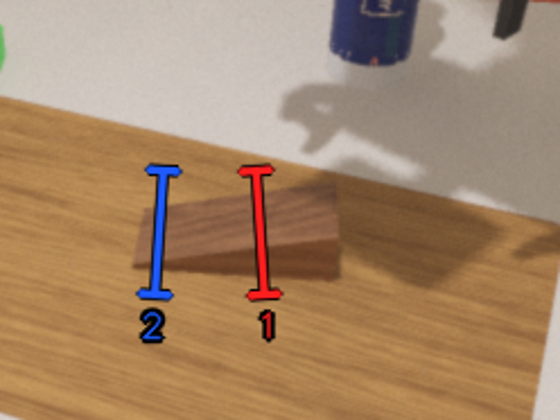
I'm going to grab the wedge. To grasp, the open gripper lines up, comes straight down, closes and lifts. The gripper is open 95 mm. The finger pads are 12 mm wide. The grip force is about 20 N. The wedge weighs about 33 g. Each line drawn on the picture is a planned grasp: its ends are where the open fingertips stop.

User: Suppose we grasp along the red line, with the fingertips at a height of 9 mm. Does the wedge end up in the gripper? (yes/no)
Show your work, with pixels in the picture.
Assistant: Open fingertips: (264, 294) and (256, 170)
Way in: clear.
The fingers overlap it by 10 mm from their tips.
Width at the pads: 43 mm
Once gripped, the pads press on it head-on.
Weight: about 33 g
Center of mass: (261, 233), 0 mm horizontally from the middle of where it's gripped
The pads can hold that.
Answer: yes
